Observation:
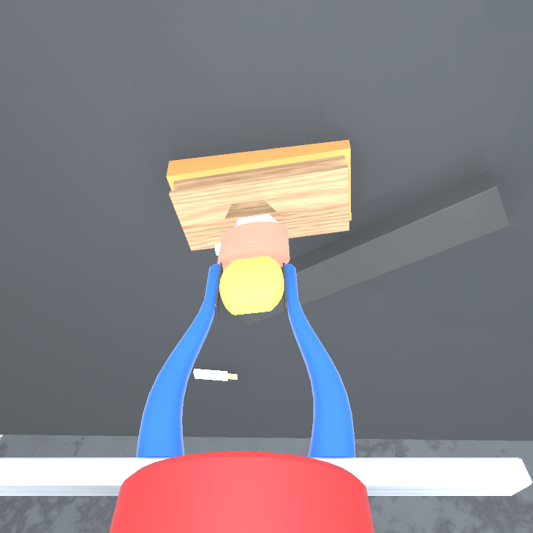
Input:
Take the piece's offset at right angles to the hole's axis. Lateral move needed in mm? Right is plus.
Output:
-3.1 mm

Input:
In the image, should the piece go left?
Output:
Yes

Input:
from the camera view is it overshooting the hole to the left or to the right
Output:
to the right
